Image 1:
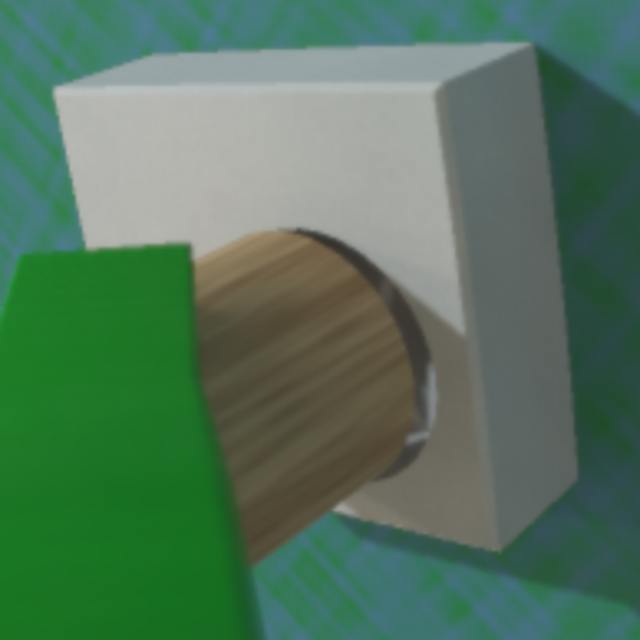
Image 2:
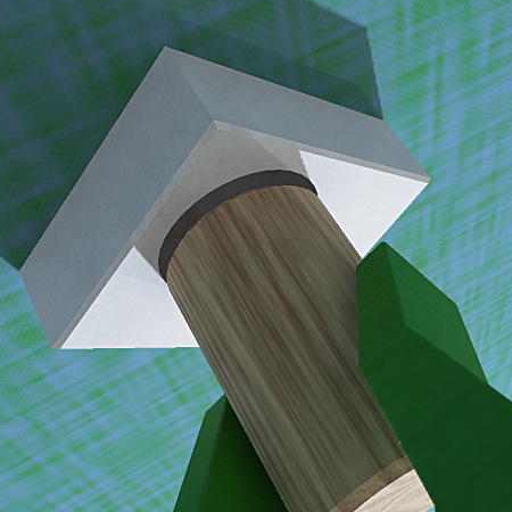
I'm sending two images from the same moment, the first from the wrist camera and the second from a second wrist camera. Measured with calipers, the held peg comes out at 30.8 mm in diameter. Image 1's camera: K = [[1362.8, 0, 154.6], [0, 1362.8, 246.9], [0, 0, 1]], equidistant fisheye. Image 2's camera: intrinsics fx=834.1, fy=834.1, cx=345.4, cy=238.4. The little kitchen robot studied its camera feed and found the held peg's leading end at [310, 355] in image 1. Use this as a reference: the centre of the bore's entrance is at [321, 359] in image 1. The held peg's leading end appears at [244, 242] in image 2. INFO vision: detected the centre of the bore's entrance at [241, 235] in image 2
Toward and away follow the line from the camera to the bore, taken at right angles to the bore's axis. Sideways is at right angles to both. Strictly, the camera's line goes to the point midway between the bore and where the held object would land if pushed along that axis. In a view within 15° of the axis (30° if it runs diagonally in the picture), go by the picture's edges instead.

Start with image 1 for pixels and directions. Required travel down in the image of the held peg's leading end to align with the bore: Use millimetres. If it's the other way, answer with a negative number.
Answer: 1.0
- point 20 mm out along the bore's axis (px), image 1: [202, 432]
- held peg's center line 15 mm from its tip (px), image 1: [221, 409]
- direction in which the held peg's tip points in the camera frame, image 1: [0.69, -0.32, 0.64]
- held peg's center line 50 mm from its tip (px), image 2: [395, 485]
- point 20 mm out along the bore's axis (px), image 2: [295, 321]
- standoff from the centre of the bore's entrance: 1.0 mm
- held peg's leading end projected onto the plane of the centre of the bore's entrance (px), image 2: [242, 238]
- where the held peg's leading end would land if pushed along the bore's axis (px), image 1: [315, 352]
